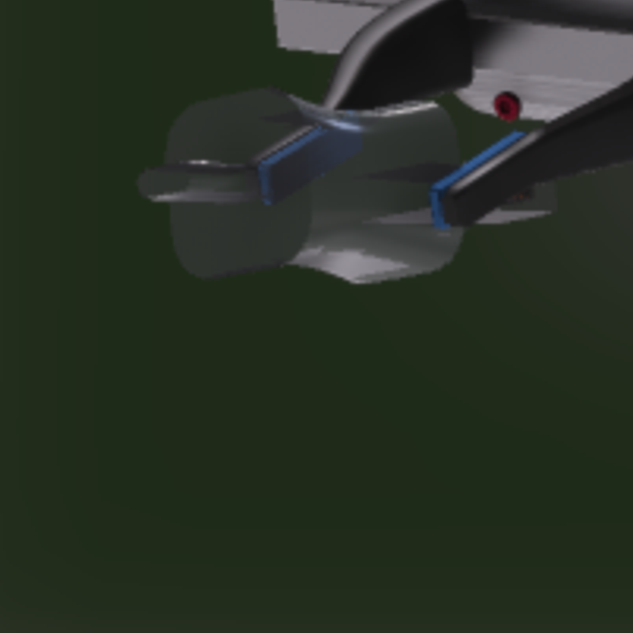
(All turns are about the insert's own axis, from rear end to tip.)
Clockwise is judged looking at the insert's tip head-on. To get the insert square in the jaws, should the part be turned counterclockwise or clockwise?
clockwise
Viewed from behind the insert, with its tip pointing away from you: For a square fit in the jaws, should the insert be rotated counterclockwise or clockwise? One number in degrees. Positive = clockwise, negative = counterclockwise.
-15
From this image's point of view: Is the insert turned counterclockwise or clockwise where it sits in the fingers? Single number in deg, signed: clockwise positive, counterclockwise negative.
-15
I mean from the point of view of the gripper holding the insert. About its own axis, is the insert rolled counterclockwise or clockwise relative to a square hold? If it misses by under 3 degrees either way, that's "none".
clockwise
